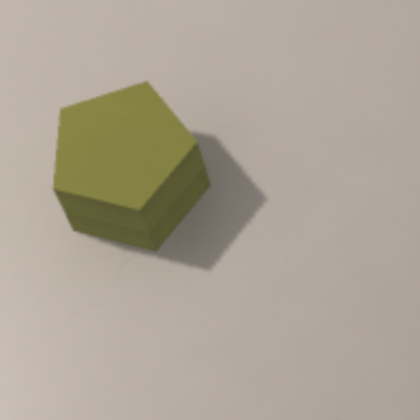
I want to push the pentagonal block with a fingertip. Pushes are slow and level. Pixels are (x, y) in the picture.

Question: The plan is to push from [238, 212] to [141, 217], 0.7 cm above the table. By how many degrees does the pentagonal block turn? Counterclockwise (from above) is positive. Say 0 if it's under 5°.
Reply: -22
